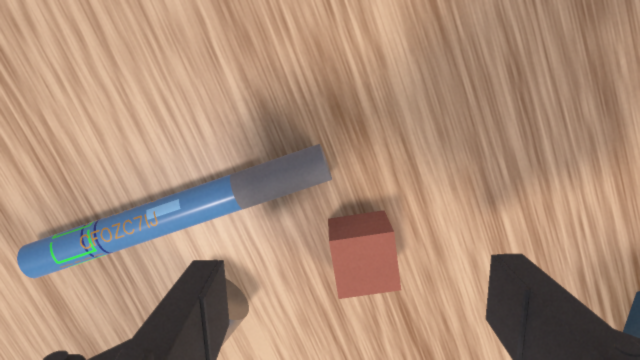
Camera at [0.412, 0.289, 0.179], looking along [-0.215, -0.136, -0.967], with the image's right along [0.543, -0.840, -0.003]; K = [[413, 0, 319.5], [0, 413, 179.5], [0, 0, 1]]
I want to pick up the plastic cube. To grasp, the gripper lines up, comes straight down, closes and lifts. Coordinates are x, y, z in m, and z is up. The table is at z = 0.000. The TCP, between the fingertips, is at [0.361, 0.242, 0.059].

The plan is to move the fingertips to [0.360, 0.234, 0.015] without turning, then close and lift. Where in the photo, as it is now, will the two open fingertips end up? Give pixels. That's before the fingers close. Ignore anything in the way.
[263, 249] and [459, 245]

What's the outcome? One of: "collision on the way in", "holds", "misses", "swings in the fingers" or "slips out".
holds
